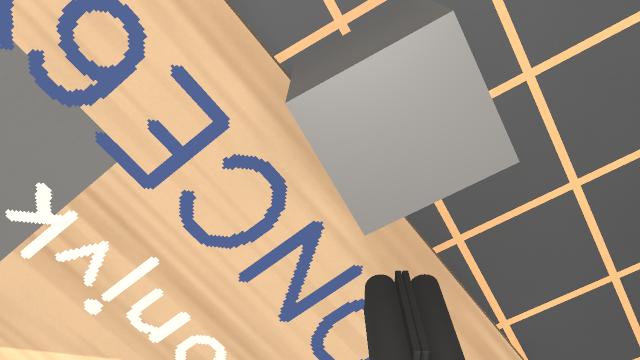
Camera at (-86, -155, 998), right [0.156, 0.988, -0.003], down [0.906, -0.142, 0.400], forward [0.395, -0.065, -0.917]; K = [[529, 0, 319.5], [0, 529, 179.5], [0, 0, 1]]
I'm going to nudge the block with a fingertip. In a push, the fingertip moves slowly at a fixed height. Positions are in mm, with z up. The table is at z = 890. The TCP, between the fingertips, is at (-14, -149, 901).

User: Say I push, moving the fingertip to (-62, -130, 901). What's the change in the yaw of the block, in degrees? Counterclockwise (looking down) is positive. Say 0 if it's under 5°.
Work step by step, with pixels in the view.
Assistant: The push goes from (399, 295) to (478, 69).
In the view, it goes mostly up.
The center of mass is at (392, 105). Projected to the push's height, it's at (390, 100).
The push's line passes right of the center of mass.
Pushing up, right of the center of mass, turns it counterclockwise.
Answer: 40

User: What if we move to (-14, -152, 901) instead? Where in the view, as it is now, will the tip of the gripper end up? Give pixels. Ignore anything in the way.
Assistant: (386, 297)

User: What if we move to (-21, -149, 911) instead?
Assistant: (403, 297)

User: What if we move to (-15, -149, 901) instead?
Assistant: (399, 291)

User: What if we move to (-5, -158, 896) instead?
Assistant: (360, 319)
